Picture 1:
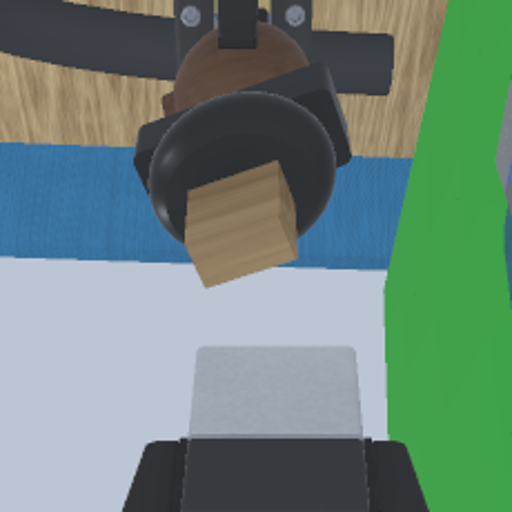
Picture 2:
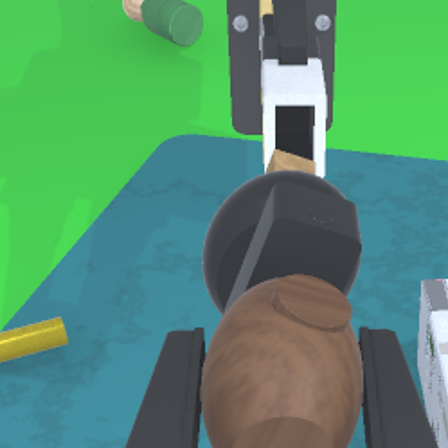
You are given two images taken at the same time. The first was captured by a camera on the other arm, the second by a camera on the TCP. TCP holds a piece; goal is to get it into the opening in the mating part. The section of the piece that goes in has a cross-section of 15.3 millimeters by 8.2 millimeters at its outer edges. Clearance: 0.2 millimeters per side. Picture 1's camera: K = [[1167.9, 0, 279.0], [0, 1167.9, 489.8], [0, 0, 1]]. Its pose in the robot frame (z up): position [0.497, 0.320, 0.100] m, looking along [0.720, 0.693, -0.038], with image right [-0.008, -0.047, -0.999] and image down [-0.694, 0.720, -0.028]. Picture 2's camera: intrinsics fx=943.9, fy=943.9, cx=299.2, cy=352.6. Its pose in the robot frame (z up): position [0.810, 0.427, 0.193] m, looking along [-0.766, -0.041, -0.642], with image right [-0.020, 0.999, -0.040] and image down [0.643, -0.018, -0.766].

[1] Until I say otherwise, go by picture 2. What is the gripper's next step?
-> Roll the piece 20° anticlockwise, as seen from its rear end. Move the piece 0.0035 m to the right and 0.0055 m further from the camera. Then push it straight in.

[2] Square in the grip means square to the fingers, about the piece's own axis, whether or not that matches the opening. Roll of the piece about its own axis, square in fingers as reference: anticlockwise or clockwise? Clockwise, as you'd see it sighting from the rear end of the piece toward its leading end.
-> clockwise

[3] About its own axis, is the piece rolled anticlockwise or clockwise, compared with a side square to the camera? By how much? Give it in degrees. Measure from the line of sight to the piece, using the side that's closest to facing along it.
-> clockwise, 19°
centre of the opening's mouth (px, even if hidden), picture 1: (276, 389)
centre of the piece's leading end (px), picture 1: (241, 253)
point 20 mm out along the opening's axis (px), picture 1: (276, 309)
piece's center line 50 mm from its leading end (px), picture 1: (242, 112)
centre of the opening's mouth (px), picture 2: (294, 138)
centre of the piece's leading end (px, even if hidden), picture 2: (281, 187)
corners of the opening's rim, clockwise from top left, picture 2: (275, 105), (314, 104), (313, 169), (275, 169)
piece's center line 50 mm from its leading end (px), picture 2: (281, 349)
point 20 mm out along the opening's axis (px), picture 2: (298, 184)
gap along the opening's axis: 0.0300 m
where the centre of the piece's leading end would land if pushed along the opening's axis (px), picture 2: (277, 116)
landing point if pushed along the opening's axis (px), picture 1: (235, 365)
